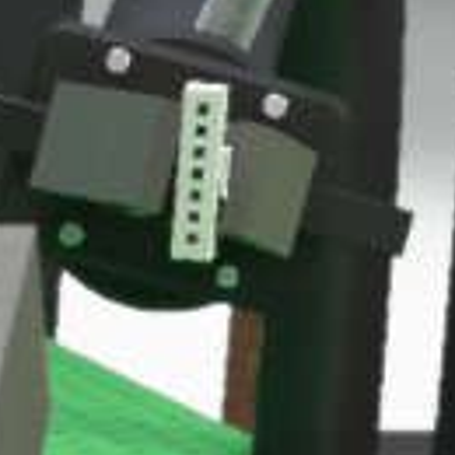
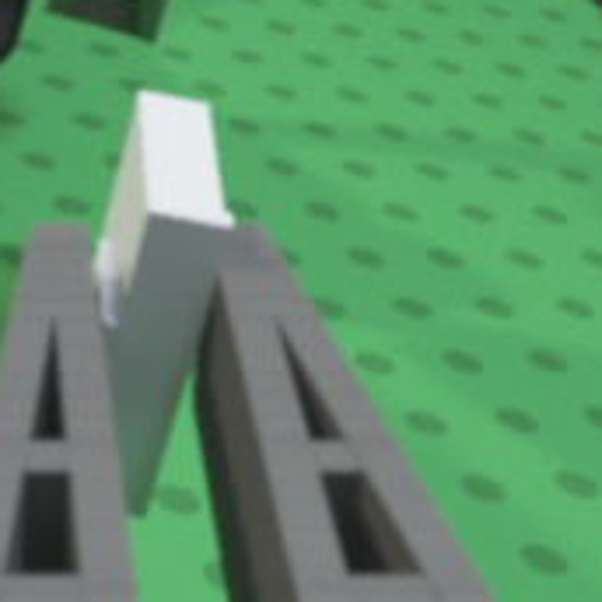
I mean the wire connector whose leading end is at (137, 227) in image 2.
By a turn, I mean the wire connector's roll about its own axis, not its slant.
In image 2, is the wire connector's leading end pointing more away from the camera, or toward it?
Away
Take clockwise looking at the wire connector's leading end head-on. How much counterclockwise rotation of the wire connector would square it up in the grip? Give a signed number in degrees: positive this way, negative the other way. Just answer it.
-11
